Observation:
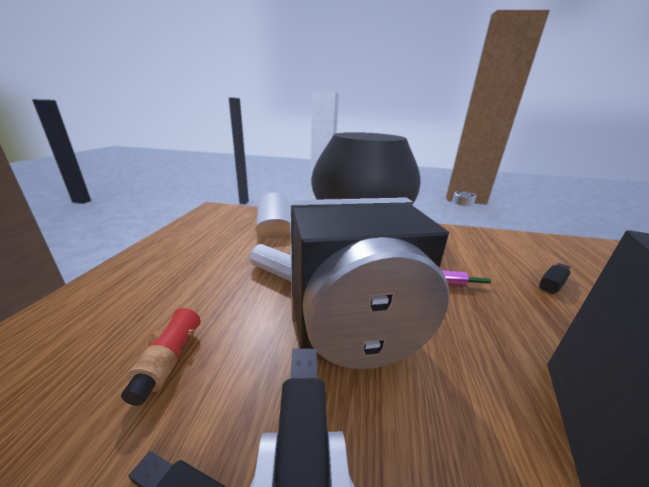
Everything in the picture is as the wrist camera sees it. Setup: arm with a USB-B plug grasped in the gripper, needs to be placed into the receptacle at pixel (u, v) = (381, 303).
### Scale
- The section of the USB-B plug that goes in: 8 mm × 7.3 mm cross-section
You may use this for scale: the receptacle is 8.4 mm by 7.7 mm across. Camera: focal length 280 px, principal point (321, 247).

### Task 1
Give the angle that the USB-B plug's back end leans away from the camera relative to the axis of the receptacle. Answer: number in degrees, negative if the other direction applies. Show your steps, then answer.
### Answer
Tip at (304, 355)
30 mm back along its center line: (302, 460)
If it were straight, that would be at (319, 454)
The difference has a component of 1.6 px farther from the camera
At about 2.24 px/mm, that's 1.6 / 2.24 = 0.7 mm
Its back end leans asin(0.7 / 30) = 1° that way, so its tip points closer to the camera
So: 1
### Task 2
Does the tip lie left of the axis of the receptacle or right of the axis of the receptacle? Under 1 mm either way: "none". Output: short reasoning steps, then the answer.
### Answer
Tip at (304, 355), receptacle at (381, 303)
Gap along the axis ≈ 14.3 mm
Pushed straight in, it lands at (299, 325)
Its miss has a component of 84.2 px left
Scale that way ≈ 2.61 px/mm
Offset = 84.2 / 2.61 = 32.3 mm
So: Left
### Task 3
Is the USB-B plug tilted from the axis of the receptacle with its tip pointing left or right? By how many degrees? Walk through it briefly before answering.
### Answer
Tip at (304, 355)
30 mm back along its center line: (302, 460)
If it were straight, that would be at (319, 454)
The difference has a component of 19.1 px left
At about 4.13 px/mm, that's 19.1 / 4.13 = 4.6 mm
Its back end leans asin(4.6 / 30) = 9° that way, so its tip points right
So: Right, 9 deg
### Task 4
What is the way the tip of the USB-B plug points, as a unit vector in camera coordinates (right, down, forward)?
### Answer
[-0.04, -0.53, 0.85]
